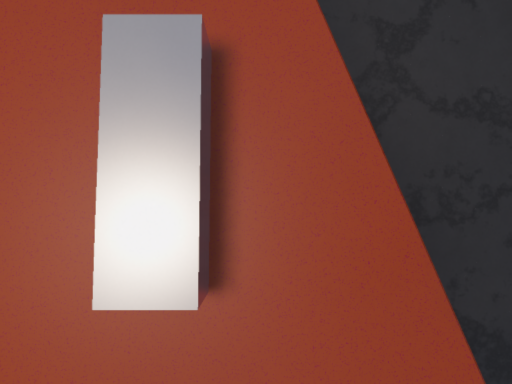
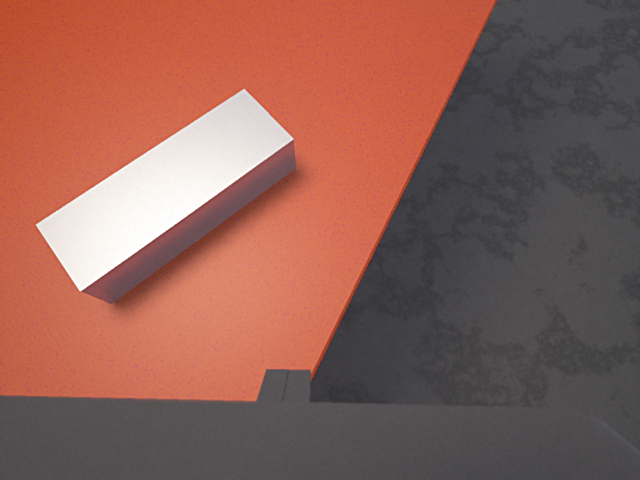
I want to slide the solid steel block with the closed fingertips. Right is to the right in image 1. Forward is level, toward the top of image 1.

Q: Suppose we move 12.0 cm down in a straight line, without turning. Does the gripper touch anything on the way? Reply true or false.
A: false
